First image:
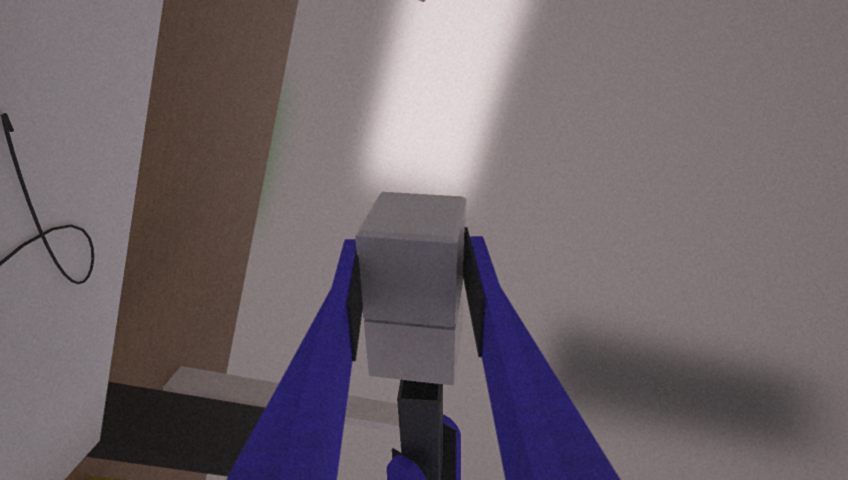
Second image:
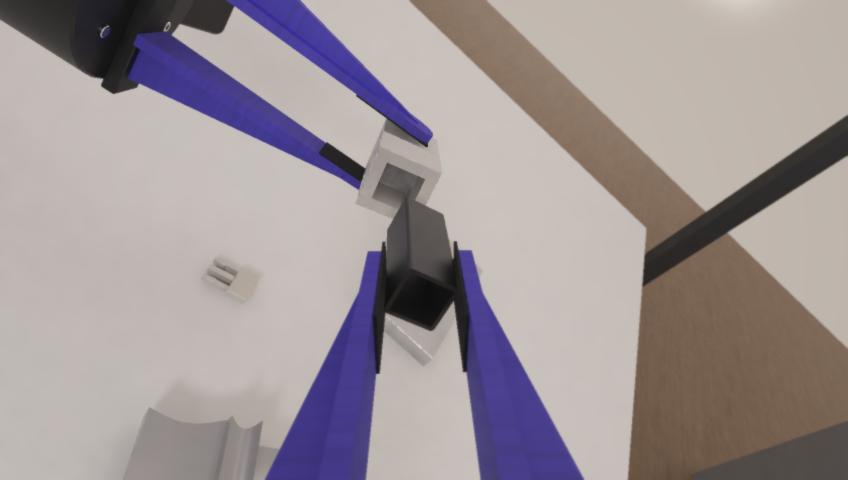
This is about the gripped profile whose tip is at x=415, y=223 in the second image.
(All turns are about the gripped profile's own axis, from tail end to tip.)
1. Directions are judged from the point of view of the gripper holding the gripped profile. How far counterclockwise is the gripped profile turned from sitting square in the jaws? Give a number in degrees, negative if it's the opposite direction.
-29

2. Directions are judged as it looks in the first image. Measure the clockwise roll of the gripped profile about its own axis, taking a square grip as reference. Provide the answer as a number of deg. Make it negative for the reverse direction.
-29

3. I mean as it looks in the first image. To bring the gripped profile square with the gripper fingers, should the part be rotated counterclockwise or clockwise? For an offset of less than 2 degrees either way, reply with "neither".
Clockwise

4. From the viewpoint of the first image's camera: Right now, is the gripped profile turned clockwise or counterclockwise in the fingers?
Counterclockwise
